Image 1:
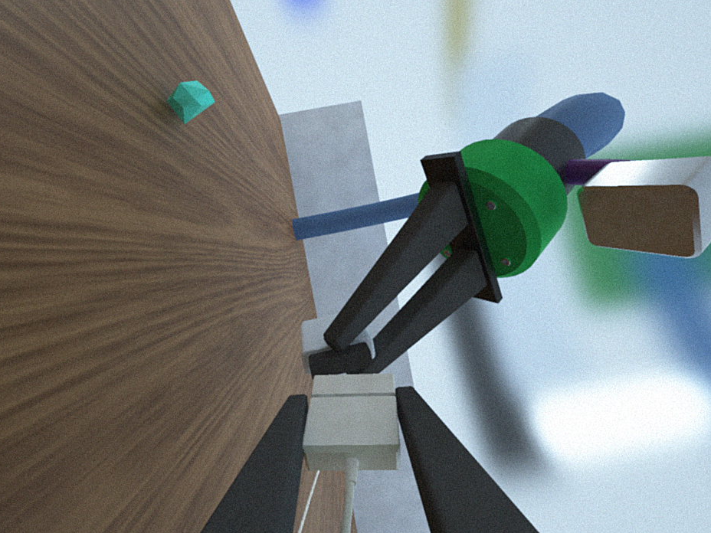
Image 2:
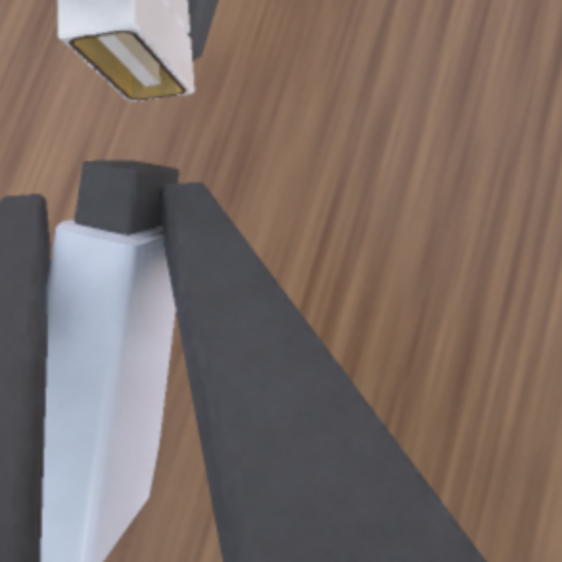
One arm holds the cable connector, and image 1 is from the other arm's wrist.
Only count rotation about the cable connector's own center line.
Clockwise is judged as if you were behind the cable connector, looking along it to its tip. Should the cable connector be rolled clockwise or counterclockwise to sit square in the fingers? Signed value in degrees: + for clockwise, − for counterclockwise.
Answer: 18.1

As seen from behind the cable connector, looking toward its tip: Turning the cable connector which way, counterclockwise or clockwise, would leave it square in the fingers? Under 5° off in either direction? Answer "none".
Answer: clockwise

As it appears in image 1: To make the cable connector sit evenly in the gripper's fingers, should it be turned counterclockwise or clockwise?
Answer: counterclockwise
